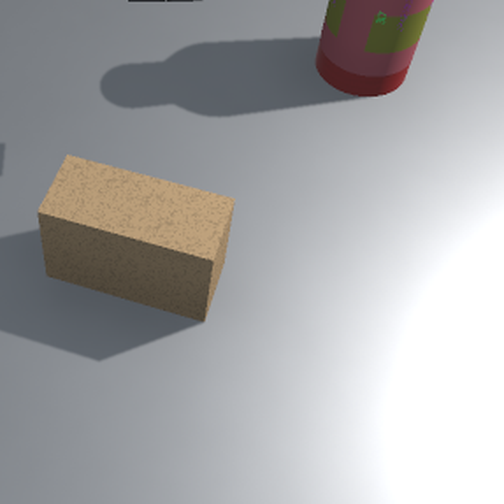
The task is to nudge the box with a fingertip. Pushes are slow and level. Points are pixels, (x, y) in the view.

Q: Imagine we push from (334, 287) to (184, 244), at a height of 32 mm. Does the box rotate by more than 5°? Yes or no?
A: No
